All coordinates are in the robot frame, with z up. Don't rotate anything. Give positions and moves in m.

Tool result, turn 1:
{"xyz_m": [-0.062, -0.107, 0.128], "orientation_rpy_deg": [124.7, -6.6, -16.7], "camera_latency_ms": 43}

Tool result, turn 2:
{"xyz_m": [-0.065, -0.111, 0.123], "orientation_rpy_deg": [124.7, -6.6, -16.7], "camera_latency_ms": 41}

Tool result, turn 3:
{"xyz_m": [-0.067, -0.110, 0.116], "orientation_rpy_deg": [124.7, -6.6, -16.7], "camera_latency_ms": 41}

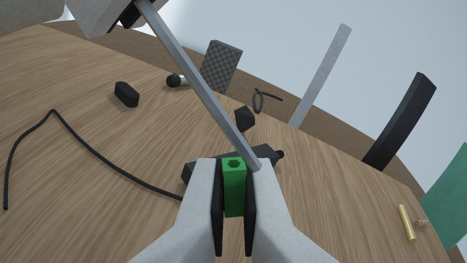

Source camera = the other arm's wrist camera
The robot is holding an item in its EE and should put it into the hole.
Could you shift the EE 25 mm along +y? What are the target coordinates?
[-0.067, -0.085, 0.116]
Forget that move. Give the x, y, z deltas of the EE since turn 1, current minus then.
[-0.005, -0.003, -0.012]
